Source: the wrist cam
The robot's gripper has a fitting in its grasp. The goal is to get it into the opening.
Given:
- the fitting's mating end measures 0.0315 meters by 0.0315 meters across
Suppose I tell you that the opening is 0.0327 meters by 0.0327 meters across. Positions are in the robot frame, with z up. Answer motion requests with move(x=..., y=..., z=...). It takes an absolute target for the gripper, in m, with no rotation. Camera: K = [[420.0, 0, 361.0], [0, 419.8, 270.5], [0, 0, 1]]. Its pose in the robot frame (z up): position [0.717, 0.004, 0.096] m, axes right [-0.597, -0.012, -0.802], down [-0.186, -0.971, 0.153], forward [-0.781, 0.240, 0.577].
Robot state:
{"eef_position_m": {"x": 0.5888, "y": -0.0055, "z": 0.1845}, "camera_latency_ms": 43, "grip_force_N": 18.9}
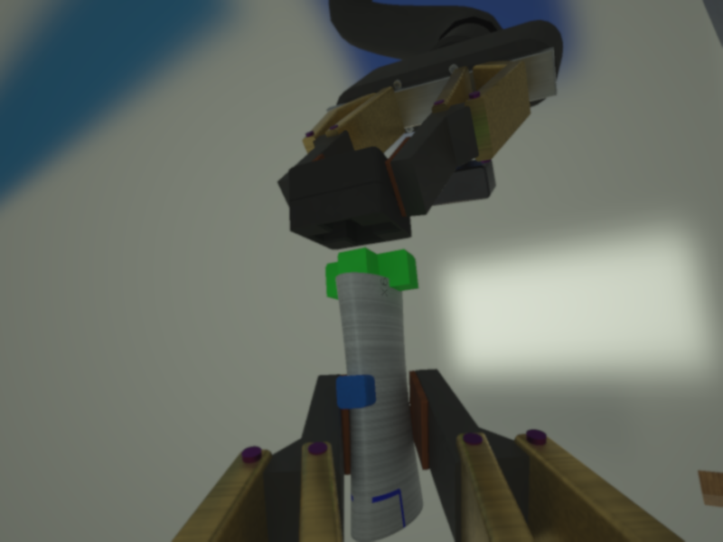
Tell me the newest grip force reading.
18.9 N

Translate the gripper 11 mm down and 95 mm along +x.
move(x=0.6838, y=-0.0055, z=0.1735)
